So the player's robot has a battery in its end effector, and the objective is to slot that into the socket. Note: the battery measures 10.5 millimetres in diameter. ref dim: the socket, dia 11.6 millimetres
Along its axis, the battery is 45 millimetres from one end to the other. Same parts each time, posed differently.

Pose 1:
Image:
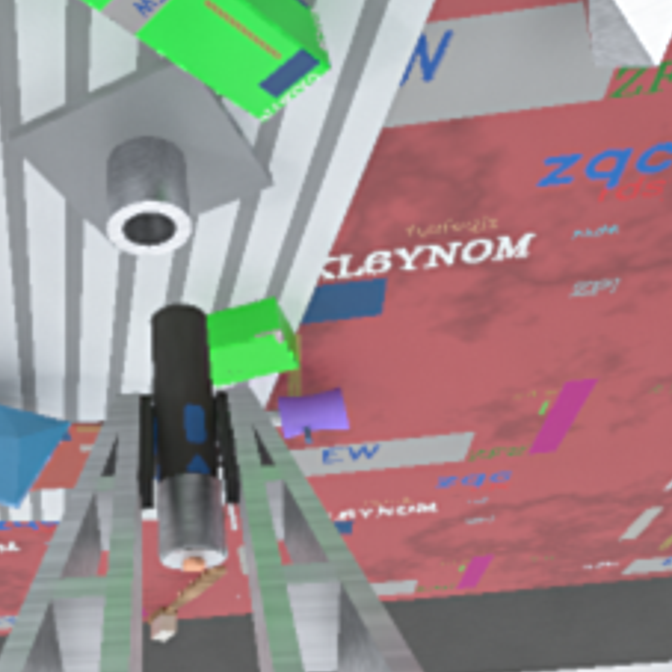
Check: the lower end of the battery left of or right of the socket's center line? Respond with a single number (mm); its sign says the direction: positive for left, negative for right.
-5
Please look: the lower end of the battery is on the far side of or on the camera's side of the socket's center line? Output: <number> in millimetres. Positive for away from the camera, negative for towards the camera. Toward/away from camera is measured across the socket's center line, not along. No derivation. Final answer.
-6
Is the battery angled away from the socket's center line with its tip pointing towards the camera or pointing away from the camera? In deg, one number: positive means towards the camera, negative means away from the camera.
-0.2
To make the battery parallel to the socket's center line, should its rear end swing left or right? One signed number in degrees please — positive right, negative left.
0.3
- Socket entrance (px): (149, 229)
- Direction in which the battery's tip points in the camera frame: [-0.05, -0.80, 0.60]

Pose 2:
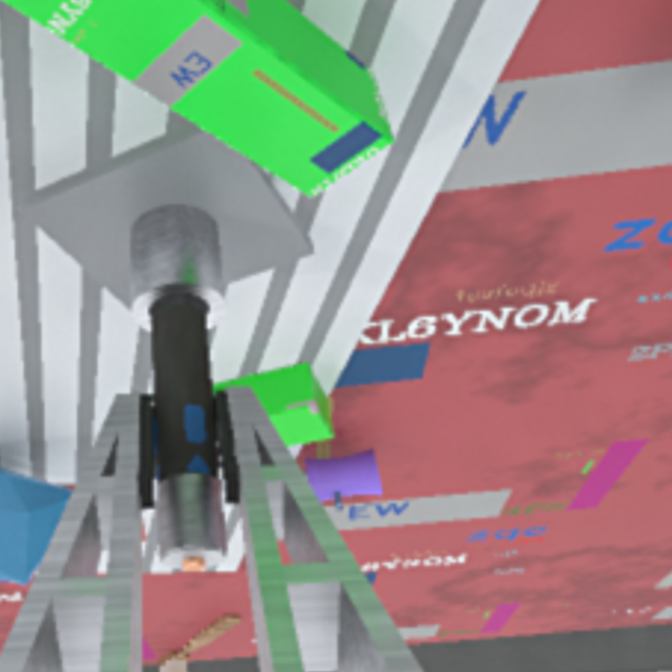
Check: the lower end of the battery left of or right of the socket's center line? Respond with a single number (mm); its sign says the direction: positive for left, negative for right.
0
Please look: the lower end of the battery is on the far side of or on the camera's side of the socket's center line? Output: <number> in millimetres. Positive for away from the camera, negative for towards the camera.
0
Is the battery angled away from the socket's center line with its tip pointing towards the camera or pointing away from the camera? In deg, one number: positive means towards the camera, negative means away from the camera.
0.0
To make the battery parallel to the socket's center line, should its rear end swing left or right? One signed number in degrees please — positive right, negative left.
0.0
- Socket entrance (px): (179, 310)
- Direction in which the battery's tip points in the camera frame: [-0.05, -0.80, 0.60]

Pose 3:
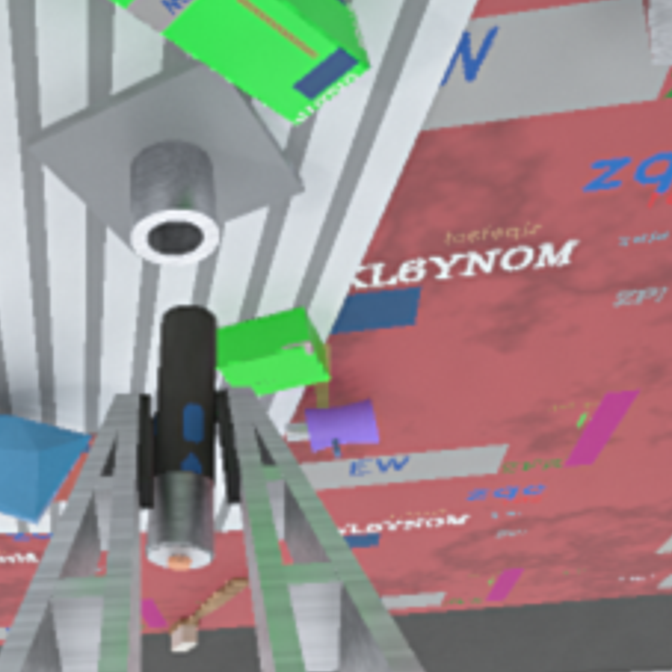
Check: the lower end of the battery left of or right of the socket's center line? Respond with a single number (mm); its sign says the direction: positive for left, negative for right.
-2
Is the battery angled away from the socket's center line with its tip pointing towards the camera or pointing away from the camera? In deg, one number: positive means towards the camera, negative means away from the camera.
-2.0
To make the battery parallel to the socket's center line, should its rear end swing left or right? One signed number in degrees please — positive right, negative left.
4.9
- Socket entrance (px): (175, 238)
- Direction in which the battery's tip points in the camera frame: [0.05, -0.78, 0.63]

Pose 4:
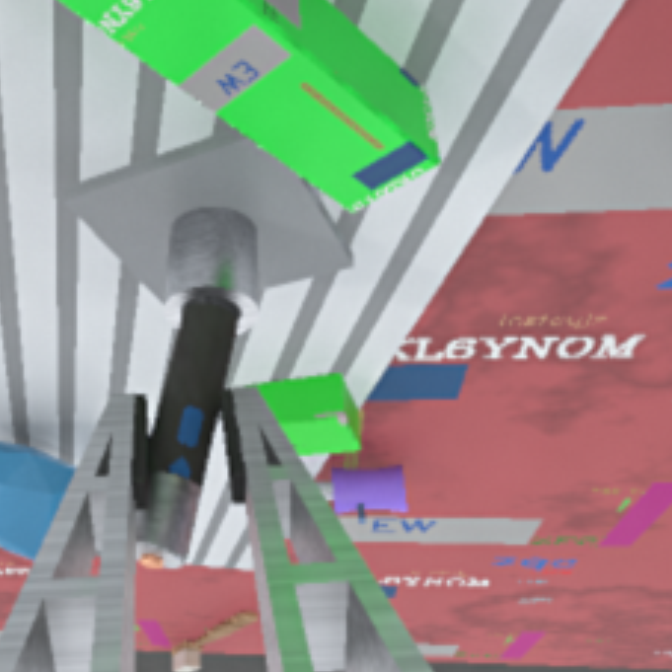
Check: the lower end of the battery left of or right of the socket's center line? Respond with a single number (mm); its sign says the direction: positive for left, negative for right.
0
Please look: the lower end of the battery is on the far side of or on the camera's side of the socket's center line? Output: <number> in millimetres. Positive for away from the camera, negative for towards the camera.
-2
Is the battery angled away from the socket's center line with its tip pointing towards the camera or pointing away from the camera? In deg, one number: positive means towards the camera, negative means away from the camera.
1.2
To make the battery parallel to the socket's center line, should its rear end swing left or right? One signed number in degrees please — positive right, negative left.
10.0
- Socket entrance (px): (211, 313)
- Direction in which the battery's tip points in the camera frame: [0.23, -0.80, 0.56]

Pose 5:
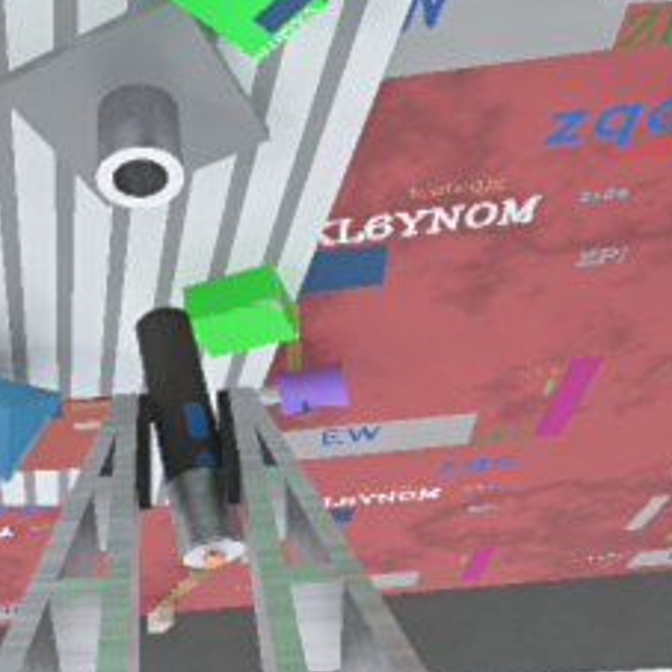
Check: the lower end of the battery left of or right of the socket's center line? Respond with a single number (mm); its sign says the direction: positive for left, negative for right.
-3
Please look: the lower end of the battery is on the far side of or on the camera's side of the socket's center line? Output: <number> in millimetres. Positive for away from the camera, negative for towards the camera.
6
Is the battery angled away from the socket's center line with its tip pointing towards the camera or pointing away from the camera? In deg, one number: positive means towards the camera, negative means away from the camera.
-3.0
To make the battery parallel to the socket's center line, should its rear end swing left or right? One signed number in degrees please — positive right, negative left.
-7.8
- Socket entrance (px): (140, 178)
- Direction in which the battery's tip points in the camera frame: [-0.18, -0.75, 0.64]

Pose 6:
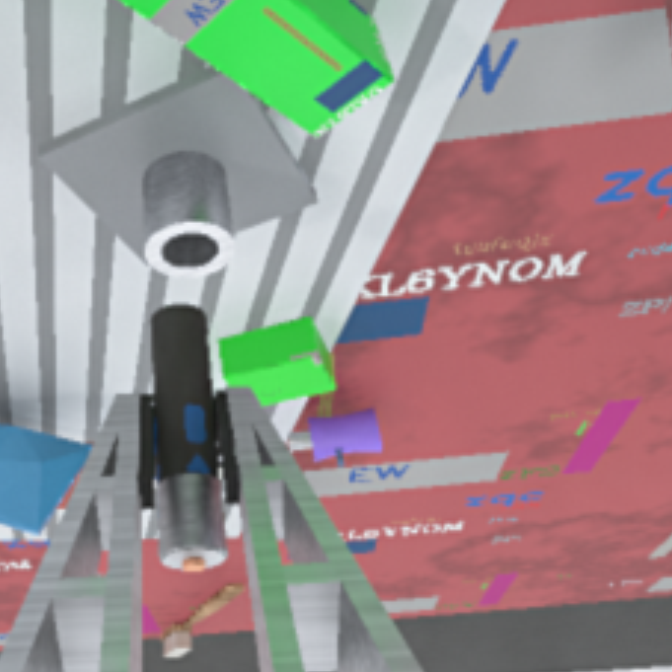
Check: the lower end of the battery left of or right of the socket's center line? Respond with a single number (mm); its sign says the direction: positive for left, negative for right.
3
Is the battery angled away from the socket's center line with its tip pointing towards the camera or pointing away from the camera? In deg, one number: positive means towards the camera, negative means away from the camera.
-0.1
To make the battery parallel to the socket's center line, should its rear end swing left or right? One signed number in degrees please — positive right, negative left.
0.1
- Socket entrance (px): (189, 250)
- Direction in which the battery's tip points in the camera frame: [-0.05, -0.80, 0.60]
